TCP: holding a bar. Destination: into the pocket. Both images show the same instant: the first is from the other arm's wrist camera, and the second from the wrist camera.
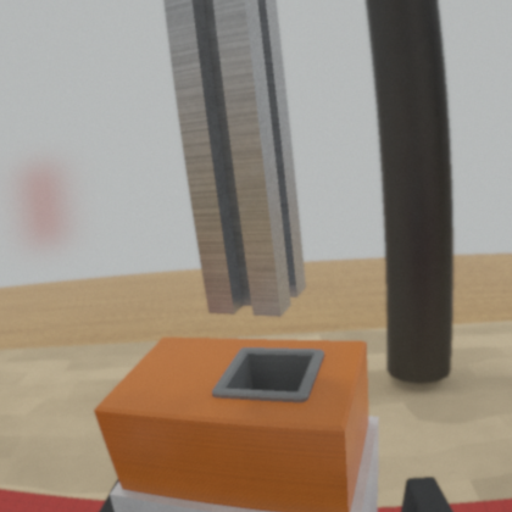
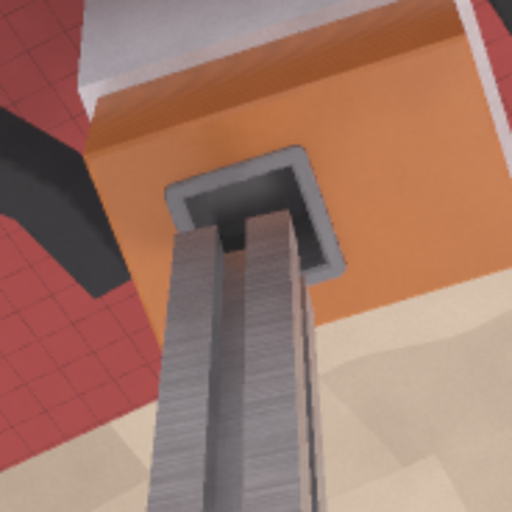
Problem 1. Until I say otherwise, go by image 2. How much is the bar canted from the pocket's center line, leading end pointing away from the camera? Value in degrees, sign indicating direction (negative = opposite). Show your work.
If it were straight, the bar would be seen about 26° from end-on
It's seen about 26° from end-on
Its back end leans 26 - 26 = 0°
Answer: 0
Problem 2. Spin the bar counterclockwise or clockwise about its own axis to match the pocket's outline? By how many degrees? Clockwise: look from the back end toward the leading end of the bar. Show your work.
Across its leading end, its midline runs from [188, 284] to [301, 261]
Matched to the pocket, that would run from [190, 289] to [299, 256]
So it's rolled about 6° clockwise
Answer: counterclockwise, 6°
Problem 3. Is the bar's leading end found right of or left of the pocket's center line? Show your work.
Leading end at [244, 273], pocket at [255, 233]
Gap along the axis ≈ 17.6 mm
Pushed straight in, it lands at [245, 218]
Its miss has a component of 10.0 px left
Scale that way ≈ 7.18 px/mm
Offset = 10.0 / 7.18 = 1.4 mm
Answer: left
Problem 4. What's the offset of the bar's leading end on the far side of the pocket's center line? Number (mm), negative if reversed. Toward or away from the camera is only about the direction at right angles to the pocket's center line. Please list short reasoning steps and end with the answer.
Image 2: leading end at [244, 273], pocket at [255, 233]
Image 1: leading end at [258, 299], pocket at [270, 369]
Let g be the gap along the axis, d the offset away from image 2's camera, and s the offset to the right in image 2
s ≈ -1.4 mm
In image 2 it looks 5.2 mm out along the axis: 0.41 g + 0.91 d + 0.01 s = 5.2
In image 1 it looks 14.1 mm out along the axis: 0.87 g + 0.38 d + 0.31 s = 14.1
Solving: g = 17.7 mm, d = -2.2 mm
Answer: -2.2
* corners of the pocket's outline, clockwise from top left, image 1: [247, 351], [312, 353], [296, 390], [224, 386]
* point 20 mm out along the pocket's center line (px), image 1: [258, 283]
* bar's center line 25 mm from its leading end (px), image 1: [243, 175]
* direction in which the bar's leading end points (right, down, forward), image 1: [0.10, 0.90, 0.42]
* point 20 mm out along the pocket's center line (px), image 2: [255, 297]
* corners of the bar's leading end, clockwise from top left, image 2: [174, 233], [288, 209], [313, 311], [202, 334]
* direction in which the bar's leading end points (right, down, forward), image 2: [0.00, -0.37, 0.93]
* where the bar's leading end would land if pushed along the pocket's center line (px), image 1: [269, 375]
